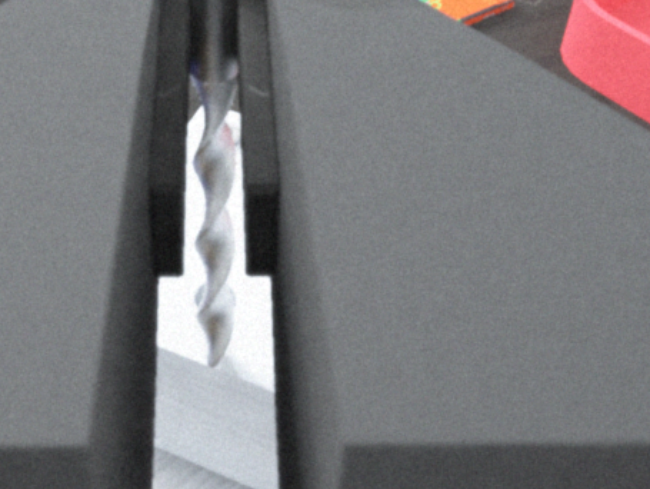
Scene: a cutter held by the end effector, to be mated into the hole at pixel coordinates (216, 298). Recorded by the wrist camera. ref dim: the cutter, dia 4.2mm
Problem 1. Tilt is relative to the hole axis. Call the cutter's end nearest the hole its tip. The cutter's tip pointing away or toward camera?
toward
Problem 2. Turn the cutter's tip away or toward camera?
away
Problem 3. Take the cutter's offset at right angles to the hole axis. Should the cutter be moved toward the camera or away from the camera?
away from the camera
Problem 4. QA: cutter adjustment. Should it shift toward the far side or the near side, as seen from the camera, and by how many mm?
Far side, 8.3 mm
